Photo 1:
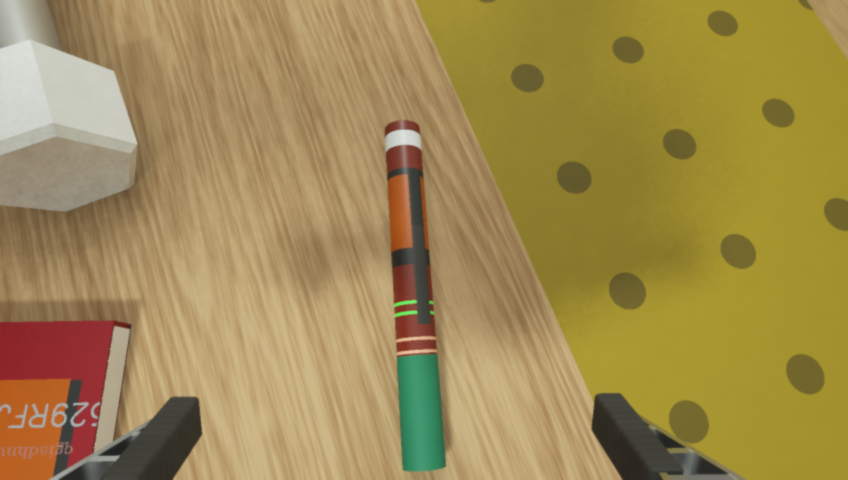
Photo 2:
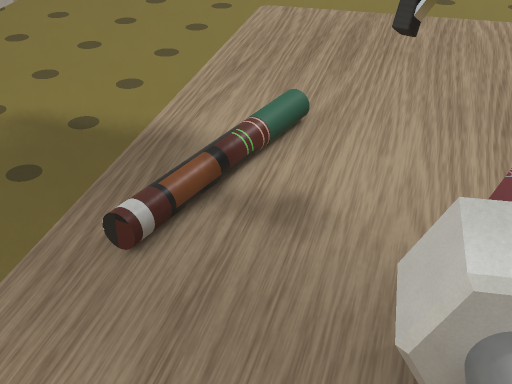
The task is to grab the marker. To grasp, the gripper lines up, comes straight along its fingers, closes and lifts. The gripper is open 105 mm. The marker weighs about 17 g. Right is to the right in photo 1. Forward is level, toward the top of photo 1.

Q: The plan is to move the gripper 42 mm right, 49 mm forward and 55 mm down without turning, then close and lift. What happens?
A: It's held firmly, and lifts cleanly.

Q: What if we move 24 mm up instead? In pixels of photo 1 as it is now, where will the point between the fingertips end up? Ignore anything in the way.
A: [400, 419]

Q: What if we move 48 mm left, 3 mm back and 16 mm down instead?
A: [236, 420]

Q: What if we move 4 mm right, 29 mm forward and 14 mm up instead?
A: [417, 298]

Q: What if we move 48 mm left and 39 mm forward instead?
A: [236, 271]

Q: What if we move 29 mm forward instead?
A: [401, 306]

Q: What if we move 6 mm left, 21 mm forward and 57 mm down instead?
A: [387, 350]

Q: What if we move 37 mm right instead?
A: [536, 413]

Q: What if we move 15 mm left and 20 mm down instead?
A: [352, 410]
